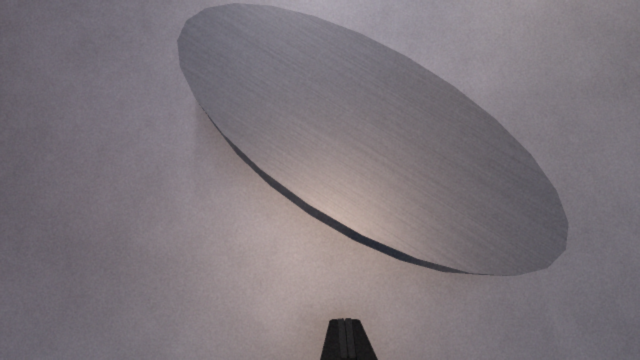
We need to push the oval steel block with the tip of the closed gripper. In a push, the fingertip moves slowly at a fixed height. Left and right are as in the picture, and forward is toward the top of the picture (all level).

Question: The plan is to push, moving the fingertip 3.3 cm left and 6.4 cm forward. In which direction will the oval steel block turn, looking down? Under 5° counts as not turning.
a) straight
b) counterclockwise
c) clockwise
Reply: c
